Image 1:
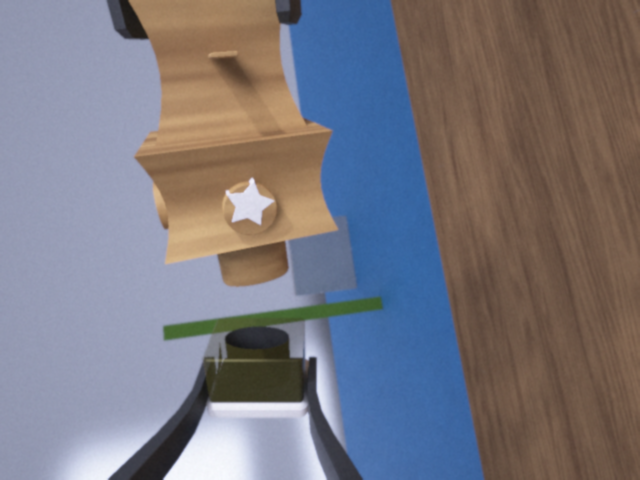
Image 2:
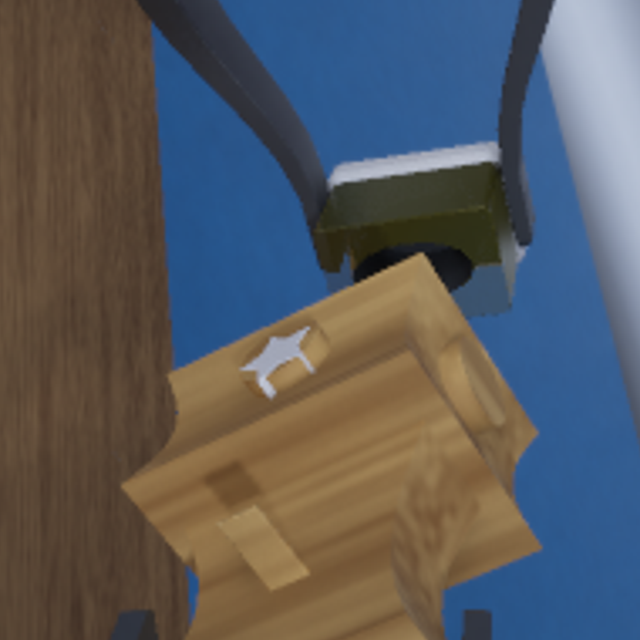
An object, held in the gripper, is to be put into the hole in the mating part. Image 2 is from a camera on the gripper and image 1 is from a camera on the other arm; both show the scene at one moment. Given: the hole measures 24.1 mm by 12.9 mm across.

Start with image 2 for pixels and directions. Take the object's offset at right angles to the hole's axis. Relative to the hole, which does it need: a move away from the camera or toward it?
away

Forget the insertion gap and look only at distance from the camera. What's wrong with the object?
Too close to the camera.

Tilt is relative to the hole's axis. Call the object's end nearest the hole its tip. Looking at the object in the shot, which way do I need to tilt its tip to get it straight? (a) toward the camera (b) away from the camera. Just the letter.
a

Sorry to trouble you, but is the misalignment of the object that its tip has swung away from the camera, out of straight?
Yes

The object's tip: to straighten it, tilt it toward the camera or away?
Toward, by 2°.

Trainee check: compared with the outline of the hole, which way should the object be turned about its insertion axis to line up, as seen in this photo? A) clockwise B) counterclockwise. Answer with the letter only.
A

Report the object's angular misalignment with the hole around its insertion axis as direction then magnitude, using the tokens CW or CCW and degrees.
CCW 17

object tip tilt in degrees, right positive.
-4

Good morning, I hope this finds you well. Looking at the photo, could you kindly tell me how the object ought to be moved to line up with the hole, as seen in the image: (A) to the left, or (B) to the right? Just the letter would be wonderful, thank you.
B
